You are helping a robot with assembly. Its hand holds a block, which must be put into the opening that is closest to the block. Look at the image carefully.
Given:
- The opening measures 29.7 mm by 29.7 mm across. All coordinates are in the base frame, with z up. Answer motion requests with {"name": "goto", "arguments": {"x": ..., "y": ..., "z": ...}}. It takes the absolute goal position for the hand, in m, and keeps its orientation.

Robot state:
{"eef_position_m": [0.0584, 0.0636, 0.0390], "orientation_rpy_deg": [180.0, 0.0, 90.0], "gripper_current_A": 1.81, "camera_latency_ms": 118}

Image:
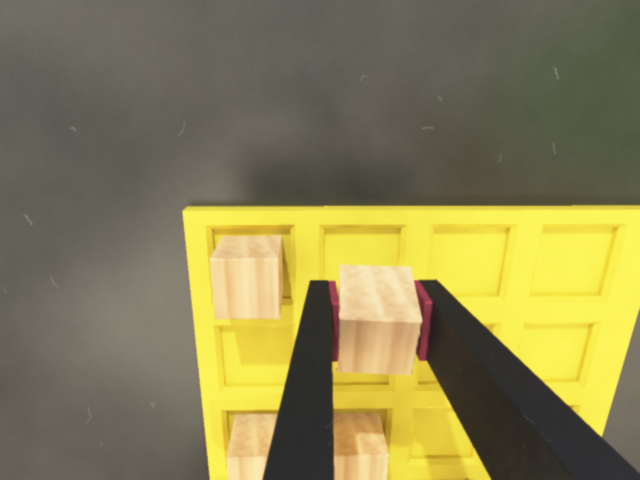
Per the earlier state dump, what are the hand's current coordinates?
[0.0584, 0.0636, 0.0390]
